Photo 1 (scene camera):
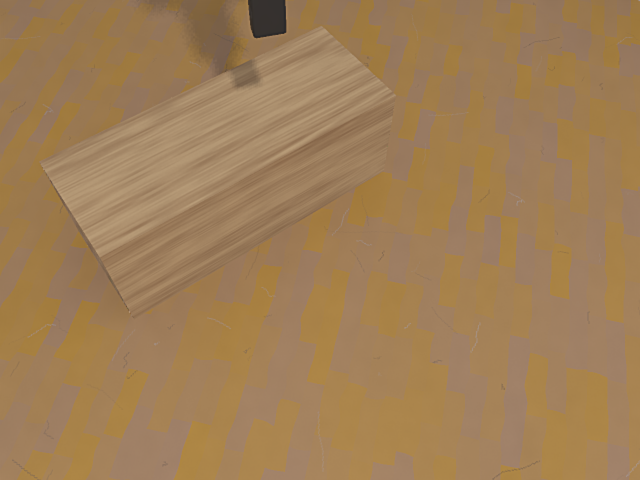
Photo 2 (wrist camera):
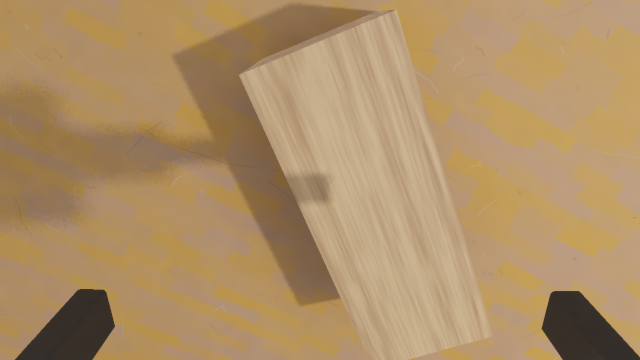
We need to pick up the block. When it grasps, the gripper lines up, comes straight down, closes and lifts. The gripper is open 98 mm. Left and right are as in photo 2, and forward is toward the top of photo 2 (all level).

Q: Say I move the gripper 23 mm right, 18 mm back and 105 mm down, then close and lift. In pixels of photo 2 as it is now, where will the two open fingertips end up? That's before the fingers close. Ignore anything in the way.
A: (273, 192) and (476, 192)

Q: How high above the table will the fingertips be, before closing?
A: 26 mm

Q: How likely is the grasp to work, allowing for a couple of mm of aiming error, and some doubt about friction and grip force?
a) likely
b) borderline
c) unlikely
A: a

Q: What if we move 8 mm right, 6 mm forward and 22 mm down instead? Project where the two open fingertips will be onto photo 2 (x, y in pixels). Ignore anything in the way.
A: (175, 233) and (536, 234)
